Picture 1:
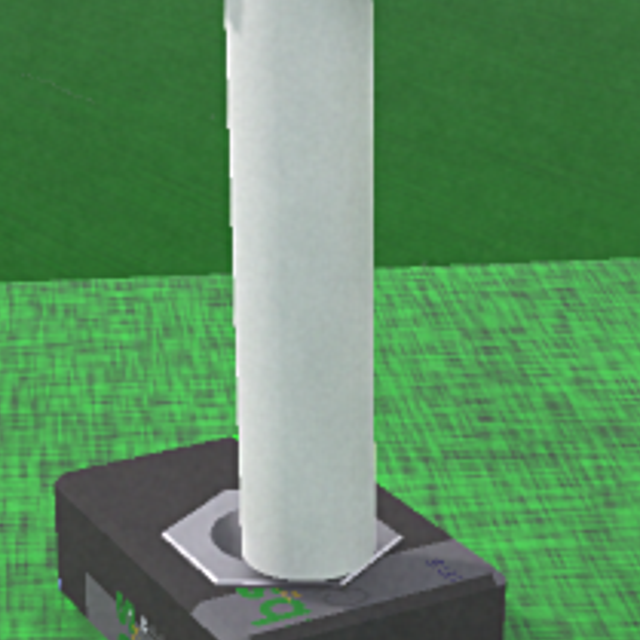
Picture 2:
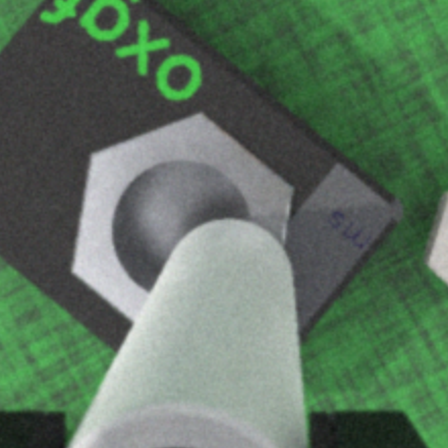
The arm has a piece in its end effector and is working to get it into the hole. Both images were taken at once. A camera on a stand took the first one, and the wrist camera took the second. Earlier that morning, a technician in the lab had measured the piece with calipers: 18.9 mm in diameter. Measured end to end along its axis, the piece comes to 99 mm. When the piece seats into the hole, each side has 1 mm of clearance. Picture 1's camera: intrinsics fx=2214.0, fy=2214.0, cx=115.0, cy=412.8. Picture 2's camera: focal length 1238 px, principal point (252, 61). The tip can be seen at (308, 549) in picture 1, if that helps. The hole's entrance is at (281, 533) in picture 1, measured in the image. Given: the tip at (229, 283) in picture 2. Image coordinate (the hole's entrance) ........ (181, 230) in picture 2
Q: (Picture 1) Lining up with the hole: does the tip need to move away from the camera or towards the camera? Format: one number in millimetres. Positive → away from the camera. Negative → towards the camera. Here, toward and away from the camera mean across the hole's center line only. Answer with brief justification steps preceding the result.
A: Tip at (308, 549), hole at (281, 533)
Gap along the axis ≈ 2.3 mm
Pushed straight in, it lands at (307, 563)
Its miss has a component of 29.8 px towards the camera
Scale that way ≈ 3.11 px/mm
Offset = 29.8 / 3.11 = 9.6 mm
Answer: 9.6

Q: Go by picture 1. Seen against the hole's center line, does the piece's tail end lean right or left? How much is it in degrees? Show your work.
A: Tip at (308, 549)
50 mm back along its center line: (302, 217)
If it were straight, that would be at (311, 216)
The difference has a component of 8.8 px left
At about 7.49 px/mm, that's 8.8 / 7.49 = 1.2 mm
Its tail end leans asin(1.2 / 50) = 1° that way, so its tip points right
Answer: 1° left

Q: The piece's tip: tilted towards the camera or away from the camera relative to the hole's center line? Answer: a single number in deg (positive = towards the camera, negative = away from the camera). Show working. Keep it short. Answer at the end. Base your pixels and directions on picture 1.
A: Tip at (308, 549)
50 mm back along its center line: (302, 217)
If it were straight, that would be at (311, 216)
The difference has a component of 1.4 px towards the camera
At about 2.36 px/mm, that's 1.4 / 2.36 = 0.6 mm
Its tail end leans asin(0.6 / 50) = 1° that way, so its tip points away from the camera
Answer: -1
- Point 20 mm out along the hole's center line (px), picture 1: (281, 409)
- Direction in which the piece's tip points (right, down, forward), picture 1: [0.05, 0.91, 0.41]
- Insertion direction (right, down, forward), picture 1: [0.03, 0.92, 0.40]
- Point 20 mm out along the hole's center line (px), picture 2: (173, 247)
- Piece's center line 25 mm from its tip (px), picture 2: (221, 318)
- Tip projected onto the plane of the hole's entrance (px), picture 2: (229, 280)

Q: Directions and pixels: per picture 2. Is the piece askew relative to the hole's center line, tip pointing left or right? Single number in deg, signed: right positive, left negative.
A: 1

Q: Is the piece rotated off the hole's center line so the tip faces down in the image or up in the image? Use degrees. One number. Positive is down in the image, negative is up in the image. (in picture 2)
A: -1

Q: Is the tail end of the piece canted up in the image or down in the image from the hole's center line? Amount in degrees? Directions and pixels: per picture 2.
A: 1° down
